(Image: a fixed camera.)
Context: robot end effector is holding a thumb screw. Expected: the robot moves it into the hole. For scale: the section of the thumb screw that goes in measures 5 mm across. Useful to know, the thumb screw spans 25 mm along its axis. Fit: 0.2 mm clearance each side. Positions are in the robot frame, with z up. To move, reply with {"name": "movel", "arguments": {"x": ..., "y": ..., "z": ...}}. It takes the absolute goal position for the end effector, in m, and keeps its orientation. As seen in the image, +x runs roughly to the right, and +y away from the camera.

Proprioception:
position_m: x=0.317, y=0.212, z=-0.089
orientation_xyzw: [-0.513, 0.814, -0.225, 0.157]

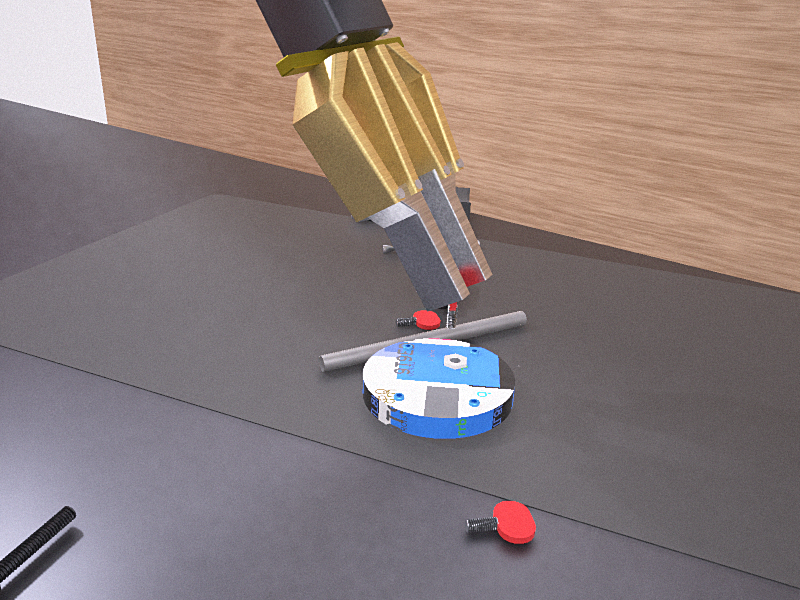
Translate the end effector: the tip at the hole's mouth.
{"name": "movel", "arguments": {"x": 0.320, "y": 0.213, "z": -0.108}}
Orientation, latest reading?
[-0.513, 0.814, -0.225, 0.157]
